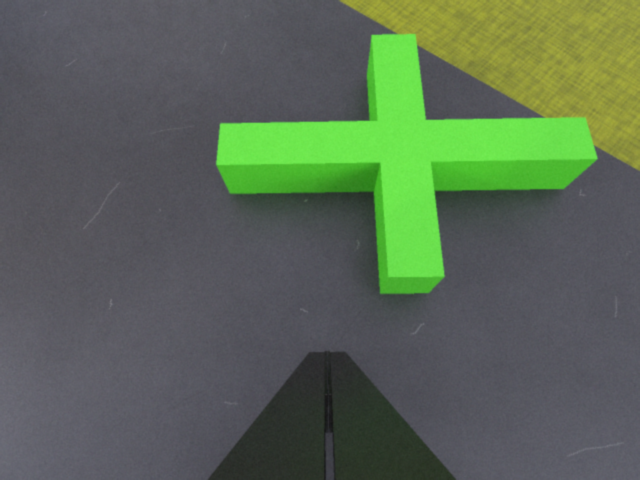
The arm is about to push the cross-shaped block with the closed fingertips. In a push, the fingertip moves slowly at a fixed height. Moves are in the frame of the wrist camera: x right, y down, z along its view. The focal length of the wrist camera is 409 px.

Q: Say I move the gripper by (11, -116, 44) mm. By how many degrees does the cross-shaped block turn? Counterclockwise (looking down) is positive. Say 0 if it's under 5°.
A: -35
